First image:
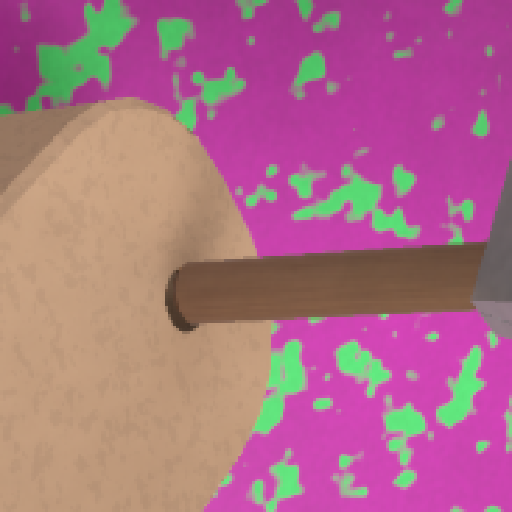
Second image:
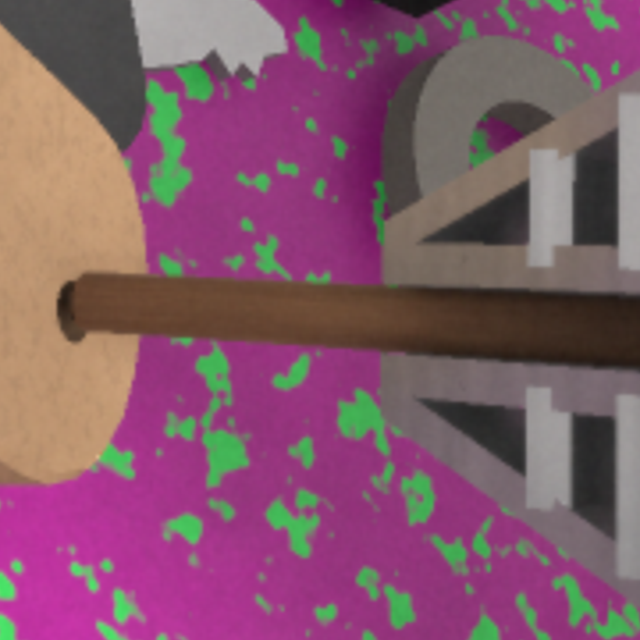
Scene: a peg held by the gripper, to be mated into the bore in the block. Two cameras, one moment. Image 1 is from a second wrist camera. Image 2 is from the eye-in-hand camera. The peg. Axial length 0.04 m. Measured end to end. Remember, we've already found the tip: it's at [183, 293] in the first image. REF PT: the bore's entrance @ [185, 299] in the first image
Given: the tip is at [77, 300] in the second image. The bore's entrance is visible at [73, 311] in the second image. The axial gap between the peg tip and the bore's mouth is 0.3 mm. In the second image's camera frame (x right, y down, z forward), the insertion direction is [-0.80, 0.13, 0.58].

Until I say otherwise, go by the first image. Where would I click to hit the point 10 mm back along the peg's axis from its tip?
[323, 285]

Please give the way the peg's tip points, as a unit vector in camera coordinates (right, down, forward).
[-0.81, 0.14, 0.57]

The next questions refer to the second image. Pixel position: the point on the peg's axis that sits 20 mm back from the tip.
[369, 317]

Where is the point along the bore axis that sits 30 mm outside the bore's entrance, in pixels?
[520, 283]

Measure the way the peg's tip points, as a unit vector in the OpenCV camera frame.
[-0.84, 0.02, 0.54]

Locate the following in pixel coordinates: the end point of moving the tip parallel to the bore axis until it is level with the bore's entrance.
[73, 301]

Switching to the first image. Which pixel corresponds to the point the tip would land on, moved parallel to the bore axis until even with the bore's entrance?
[179, 293]

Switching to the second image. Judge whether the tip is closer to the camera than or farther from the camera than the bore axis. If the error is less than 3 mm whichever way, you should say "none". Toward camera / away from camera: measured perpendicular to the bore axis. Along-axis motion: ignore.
none

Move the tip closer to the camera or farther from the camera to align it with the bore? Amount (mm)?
0.1 mm closer

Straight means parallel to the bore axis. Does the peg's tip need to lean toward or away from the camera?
It needs to lean away from the camera.

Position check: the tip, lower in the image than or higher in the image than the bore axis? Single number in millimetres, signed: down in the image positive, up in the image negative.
-0.7

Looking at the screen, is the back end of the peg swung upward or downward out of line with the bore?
downward

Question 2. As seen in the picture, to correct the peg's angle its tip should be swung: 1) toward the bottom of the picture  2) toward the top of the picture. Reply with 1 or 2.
1

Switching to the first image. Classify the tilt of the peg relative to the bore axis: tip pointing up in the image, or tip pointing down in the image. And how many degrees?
1° down
